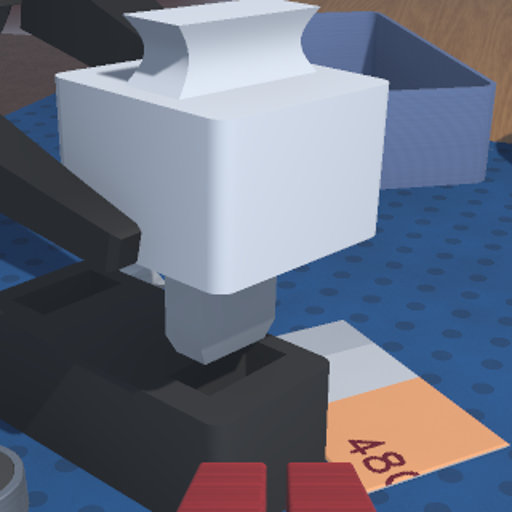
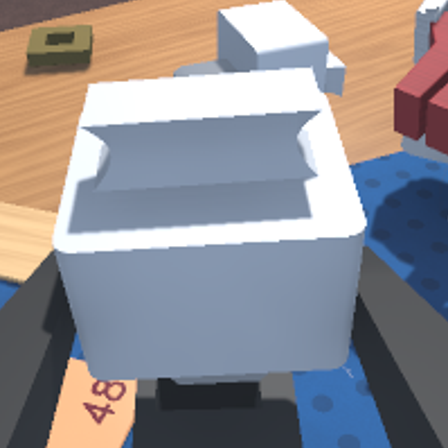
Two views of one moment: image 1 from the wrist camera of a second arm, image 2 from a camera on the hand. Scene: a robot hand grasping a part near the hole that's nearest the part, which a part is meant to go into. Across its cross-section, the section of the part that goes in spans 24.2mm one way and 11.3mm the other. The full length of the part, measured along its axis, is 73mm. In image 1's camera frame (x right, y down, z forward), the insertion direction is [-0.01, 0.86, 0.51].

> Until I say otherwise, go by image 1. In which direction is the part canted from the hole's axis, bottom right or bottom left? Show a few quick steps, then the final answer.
Bottom at (221, 344)
50 mm back along its center line: (224, 127)
If it were straight, that would be at (217, 129)
The difference has a component of 7.2 px right
At about 4.86 px/mm, that's 7.2 / 4.86 = 1.5 mm
Its top leans asin(1.5 / 50) = 2° that way, so its bottom points left
So: Left
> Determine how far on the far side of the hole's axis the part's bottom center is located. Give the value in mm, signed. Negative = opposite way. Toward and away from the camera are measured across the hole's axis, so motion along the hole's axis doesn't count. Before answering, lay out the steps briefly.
Image 1: bottom at (221, 344), hole at (228, 364)
Image 2: bottom at (219, 368), hole at (207, 387)
Let g be the gap along the axis, d the offset away from image 1's camera, and s the offset to the right in image 1
s ≈ -1.7 mm
In image 1 it looks 4.7 mm out along the axis: 0.87 g + 0.49 d = 4.7
In image 2 it looks 4.6 mm out along the axis: 0.61 g - 0.55 d + 0.56 s = 4.6
Solving: g = 6.8 mm, d = -2.5 mm
So: -2.5
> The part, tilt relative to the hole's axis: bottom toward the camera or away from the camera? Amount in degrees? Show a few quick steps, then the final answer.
If it were straight, the part would be seen about 62° from end-on
It's seen about 64° from end-on
Its top leans 64 - 62 = 2° away from the camera, so its bottom points toward the camera
So: 2° toward
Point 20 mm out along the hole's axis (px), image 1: (227, 287)
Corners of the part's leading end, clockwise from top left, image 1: (176, 351), (235, 325), (264, 337), (205, 364)
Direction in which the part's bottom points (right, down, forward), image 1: [-0.04, 0.87, 0.48]
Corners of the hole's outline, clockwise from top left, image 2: (156, 367), (257, 365), (262, 407), (155, 410)
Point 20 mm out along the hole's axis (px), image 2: (206, 333)
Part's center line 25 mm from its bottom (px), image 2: (214, 295)
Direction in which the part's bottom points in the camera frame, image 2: [0.08, 0.72, 0.69]
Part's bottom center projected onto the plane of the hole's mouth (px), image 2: (219, 385)
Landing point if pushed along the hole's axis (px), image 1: (221, 370)
